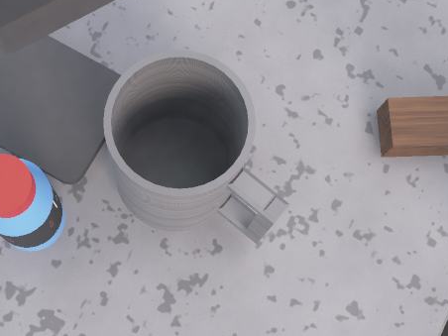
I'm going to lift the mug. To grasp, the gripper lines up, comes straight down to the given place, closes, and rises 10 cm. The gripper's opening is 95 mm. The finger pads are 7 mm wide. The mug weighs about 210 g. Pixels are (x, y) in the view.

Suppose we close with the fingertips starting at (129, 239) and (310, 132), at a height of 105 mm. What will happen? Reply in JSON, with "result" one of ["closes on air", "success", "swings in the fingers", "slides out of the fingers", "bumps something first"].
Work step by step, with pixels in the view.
Way in: clear.
Between the pads: nothing. They close 3 mm short of it.
Answer: {"result": "closes on air"}
